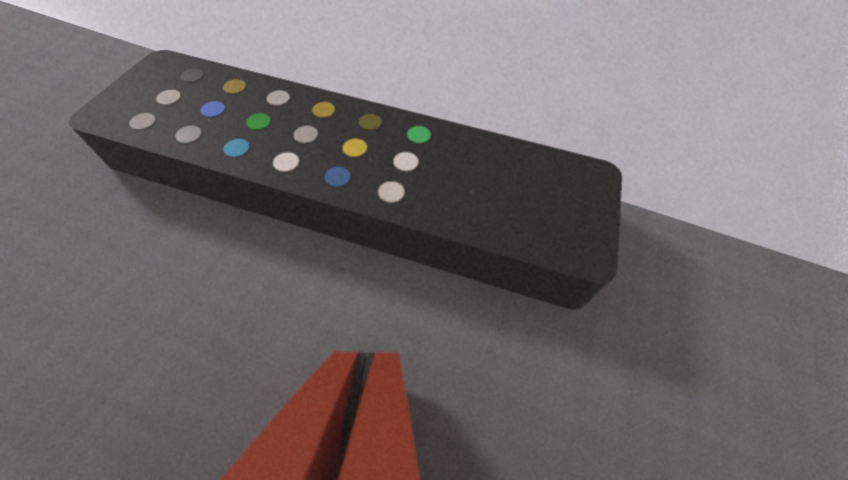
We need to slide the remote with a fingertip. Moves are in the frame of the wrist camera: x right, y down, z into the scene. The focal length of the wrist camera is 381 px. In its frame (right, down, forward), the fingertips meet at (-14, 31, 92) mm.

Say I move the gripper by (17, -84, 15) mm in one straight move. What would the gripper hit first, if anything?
The remote
